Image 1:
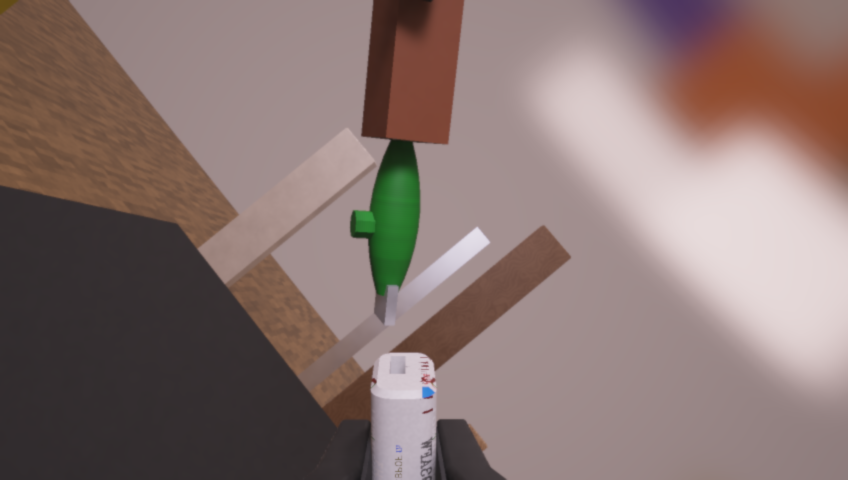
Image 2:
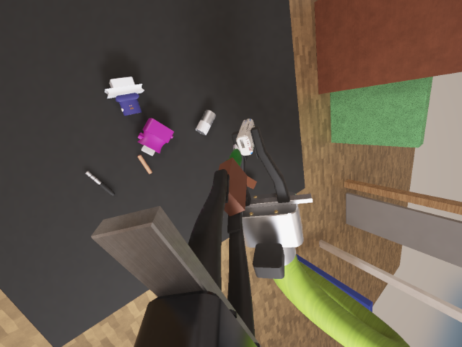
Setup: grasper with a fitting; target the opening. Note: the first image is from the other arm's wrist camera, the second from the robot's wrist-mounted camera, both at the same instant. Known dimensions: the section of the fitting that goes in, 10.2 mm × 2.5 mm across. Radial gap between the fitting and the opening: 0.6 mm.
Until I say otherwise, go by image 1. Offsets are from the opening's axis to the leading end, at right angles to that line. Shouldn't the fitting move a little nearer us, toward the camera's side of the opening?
Yes
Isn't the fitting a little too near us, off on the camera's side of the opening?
No
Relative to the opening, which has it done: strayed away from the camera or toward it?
away
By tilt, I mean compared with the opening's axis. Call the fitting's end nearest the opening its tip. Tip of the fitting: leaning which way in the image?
Left
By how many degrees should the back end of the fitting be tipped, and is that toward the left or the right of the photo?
5.7°, toward the left.
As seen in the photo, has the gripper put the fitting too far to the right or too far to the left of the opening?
It has put it too far to the left.
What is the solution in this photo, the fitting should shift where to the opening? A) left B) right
B
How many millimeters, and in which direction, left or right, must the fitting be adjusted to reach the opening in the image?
3 mm, right
